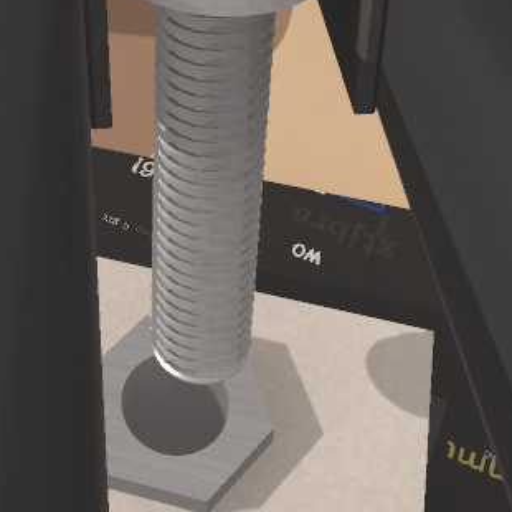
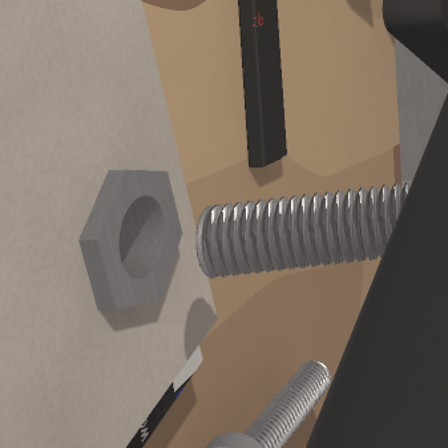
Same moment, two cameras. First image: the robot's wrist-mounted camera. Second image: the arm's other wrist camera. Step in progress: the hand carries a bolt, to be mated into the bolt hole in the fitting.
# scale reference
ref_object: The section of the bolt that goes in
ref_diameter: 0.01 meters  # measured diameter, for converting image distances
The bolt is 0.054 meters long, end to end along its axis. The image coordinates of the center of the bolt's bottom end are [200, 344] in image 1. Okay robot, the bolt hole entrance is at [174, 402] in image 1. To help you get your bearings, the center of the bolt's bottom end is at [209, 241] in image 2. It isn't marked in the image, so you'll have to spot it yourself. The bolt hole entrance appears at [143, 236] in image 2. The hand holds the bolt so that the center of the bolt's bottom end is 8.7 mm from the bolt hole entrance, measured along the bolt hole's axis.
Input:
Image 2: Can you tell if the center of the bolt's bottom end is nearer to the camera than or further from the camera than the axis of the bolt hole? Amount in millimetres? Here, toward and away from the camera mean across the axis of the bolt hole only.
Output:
2.7 mm further
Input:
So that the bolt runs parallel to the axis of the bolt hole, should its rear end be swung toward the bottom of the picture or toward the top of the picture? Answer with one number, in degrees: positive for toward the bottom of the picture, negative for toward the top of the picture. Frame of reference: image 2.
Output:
5.2
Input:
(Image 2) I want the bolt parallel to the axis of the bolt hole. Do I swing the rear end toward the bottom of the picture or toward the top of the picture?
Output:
down
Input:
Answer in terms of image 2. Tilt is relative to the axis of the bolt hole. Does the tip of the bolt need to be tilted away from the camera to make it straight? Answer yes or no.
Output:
yes
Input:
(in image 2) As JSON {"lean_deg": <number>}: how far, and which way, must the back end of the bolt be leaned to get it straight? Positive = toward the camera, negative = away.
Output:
{"lean_deg": 6.6}
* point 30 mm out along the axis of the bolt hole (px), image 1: [176, 224]
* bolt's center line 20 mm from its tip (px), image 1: [206, 196]
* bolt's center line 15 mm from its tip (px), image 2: [313, 229]
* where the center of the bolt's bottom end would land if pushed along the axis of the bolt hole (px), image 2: [153, 242]
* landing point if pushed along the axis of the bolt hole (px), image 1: [198, 390]
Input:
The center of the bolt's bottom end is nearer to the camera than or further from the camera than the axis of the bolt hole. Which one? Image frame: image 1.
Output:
further
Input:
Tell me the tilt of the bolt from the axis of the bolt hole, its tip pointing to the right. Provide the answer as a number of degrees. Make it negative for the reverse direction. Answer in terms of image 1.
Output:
-0.6
